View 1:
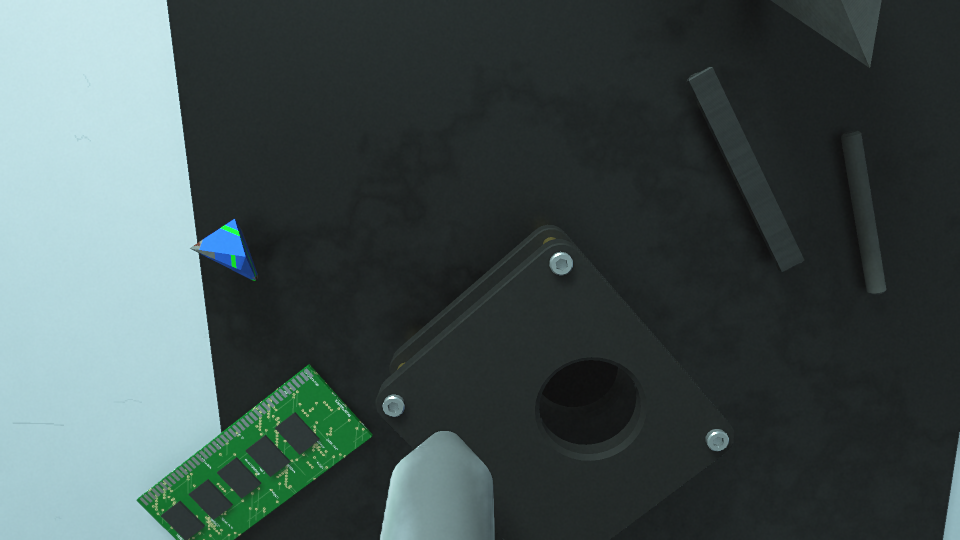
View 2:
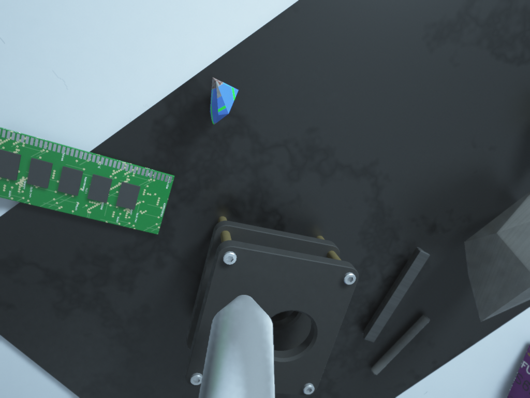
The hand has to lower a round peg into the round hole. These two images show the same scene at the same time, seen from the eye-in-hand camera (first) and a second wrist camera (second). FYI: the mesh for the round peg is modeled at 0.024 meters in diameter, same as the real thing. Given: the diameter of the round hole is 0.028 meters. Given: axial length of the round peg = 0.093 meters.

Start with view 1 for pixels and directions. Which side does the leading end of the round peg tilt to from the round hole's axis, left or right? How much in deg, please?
Right, 1°
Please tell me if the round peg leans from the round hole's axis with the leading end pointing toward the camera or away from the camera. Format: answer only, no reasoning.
Toward
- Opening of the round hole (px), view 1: (590, 410)
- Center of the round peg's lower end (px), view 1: (444, 444)
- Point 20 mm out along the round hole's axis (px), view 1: (604, 446)
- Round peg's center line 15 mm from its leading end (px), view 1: (441, 488)
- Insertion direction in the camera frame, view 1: [0.01, -0.22, 0.98]
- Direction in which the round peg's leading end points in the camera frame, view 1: [0.00, -0.42, 0.91]
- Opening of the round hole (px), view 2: (288, 336)
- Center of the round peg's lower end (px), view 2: (244, 303)
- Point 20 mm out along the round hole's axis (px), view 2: (298, 365)
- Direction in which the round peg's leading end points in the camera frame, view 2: [0.00, -0.42, 0.91]
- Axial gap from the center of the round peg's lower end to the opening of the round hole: 14.5 mm
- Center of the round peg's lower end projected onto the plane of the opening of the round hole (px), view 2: (240, 285)
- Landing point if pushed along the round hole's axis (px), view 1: (448, 418)
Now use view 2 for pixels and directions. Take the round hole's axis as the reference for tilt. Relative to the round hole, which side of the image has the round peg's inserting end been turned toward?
Right
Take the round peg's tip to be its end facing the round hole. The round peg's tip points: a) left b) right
b
